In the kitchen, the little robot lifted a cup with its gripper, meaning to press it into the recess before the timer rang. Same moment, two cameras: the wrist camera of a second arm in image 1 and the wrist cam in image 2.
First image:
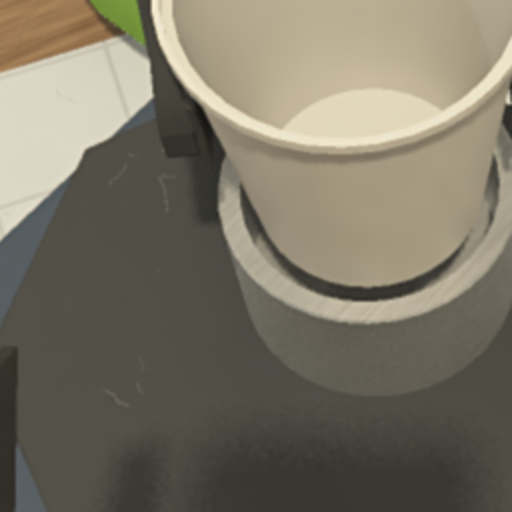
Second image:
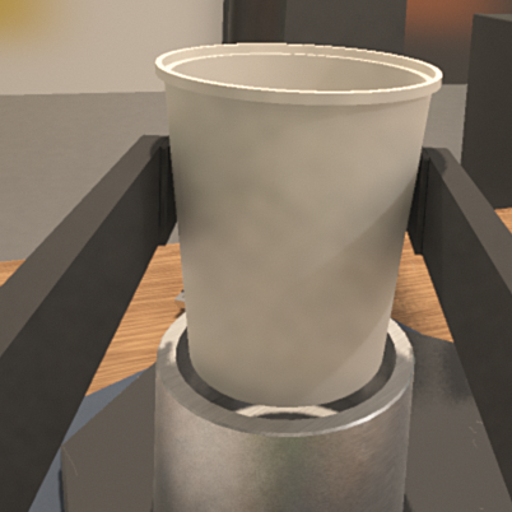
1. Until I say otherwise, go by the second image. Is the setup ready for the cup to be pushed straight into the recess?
Yes. It's lined up and straight, so guide it straight in.
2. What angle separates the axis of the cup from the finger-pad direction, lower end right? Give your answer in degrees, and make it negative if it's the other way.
0
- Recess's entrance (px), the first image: (369,184)
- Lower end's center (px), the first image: (369,183)
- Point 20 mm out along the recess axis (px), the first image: (362,124)
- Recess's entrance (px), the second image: (287,345)
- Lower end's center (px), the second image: (287,344)
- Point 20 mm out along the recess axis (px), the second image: (291,255)
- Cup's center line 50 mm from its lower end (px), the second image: (298,111)
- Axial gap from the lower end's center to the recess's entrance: 0.2 mm
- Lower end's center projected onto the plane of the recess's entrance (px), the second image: (287,345)
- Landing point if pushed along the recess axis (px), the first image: (369,184)
